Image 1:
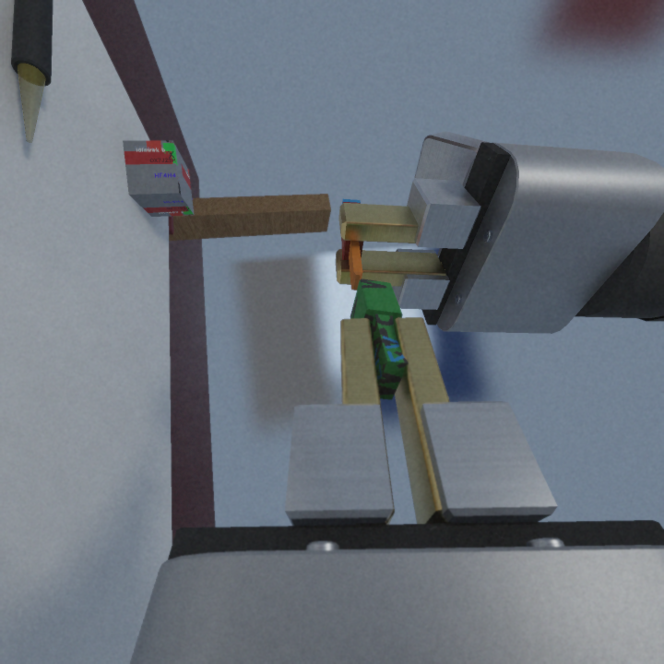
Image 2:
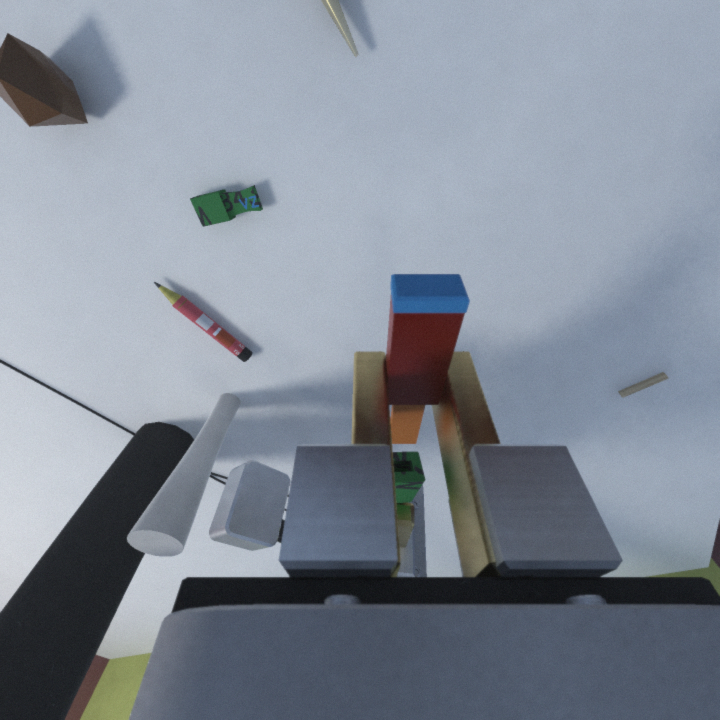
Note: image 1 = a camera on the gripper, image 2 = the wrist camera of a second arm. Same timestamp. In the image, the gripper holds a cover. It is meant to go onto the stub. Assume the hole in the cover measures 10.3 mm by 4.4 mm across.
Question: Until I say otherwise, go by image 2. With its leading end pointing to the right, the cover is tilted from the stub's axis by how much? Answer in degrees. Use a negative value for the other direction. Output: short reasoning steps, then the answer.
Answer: Leading end at [399, 466]
10 mm back along its center line: [394, 477]
If it were straight, that would be at [397, 477]
The difference has a component of 3.3 px to the left
At about 2.54 px/mm, that's 3.3 / 2.54 = 1.3 mm
Its tail end leans asin(1.3 / 10) = 7° that way, so its leading end points to the right
Final answer: 7

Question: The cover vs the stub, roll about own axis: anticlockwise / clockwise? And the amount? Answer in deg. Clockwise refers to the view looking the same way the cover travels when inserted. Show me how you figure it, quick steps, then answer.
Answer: Across its leading end, its midline runs from [376, 467] to [422, 465]
Matched to the stub, that would run from [375, 464] to [422, 467]
So it's rolled about 6° clockwise
Final answer: 6 degrees clockwise

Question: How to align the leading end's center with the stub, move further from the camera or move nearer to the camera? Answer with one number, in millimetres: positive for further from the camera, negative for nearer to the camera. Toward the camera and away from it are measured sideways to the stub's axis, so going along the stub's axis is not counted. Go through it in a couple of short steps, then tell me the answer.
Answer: Image 2: leading end at [399, 466], stub at [402, 440]
Image 1: leading end at [369, 300], stub at [356, 282]
Let g be the gap along the axis, d the offset away from image 2's camera, and s the offset to the right in image 2
s ≈ 0.7 mm
In image 2 it looks 9.5 mm out along the axis: 0.5 g - 0.87 d + 0.01 s = 9.5
In image 1 it looks 7.5 mm out along the axis: 0.6 g + 0.03 d + 0.8 s = 7.5
Solving: g = 11.8 mm, d = -4.1 mm
Final answer: 4.1

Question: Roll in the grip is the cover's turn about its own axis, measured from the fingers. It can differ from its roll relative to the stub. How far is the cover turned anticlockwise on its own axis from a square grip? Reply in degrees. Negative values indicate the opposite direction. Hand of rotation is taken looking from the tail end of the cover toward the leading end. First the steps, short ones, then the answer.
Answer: Across its leading end, its midline runs from [376, 467] to [422, 465]
Square in the fingers, that would run from [375, 462] to [422, 469]
So it's rolled about 11° clockwise
Final answer: -11

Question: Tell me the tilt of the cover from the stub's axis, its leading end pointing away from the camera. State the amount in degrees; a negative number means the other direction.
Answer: 3
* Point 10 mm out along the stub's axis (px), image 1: [358, 298]
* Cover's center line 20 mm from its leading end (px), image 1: [377, 332]
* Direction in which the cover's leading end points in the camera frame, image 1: [-0.04, -0.61, 0.79]
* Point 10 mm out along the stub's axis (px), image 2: [399, 453]
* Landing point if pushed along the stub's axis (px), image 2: [402, 451]
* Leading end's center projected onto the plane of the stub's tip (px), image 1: [367, 282]

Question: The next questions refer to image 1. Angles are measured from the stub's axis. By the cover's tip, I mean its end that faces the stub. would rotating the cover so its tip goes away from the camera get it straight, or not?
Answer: no

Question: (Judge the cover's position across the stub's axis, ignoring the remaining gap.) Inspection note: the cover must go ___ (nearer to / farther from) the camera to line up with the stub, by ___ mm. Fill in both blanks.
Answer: Nearer to, 0.7 mm

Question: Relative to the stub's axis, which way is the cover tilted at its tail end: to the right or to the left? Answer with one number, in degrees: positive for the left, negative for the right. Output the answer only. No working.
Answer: -3

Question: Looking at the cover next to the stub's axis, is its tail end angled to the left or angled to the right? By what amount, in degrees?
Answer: 3 degrees right
